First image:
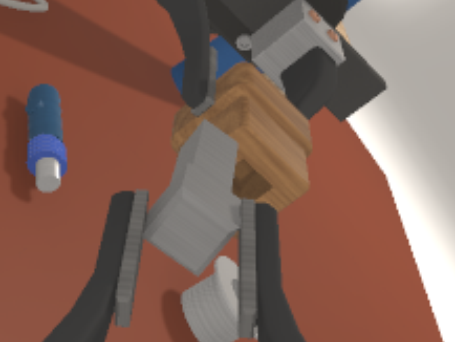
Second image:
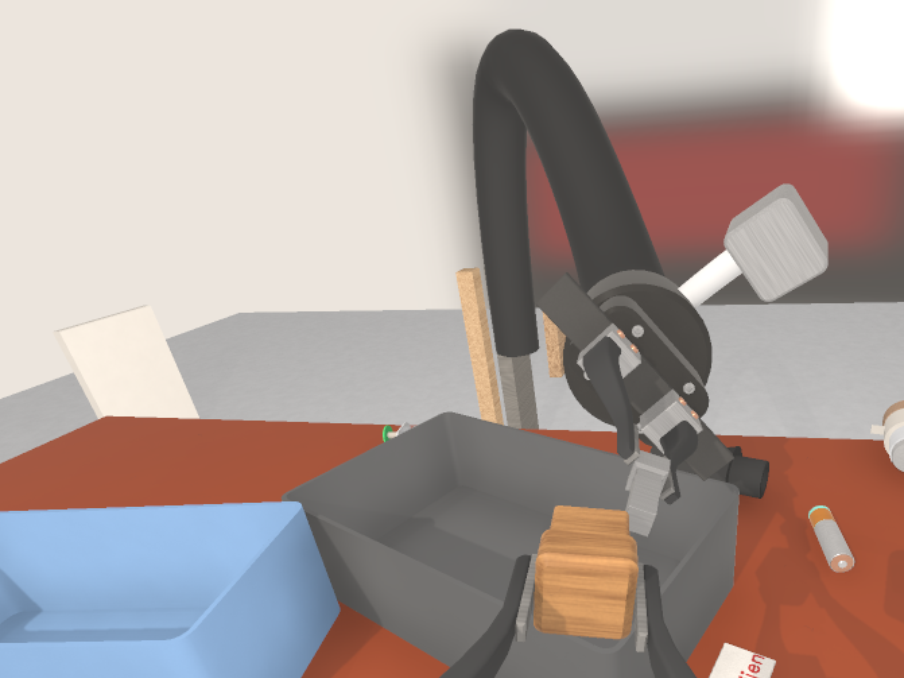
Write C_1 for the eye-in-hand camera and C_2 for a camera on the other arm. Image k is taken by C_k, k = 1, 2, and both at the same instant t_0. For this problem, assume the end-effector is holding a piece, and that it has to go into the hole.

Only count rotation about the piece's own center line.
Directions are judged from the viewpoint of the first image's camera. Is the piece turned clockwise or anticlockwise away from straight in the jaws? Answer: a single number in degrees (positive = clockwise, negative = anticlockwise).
32
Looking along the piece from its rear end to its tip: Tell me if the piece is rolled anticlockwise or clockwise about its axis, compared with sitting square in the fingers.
clockwise
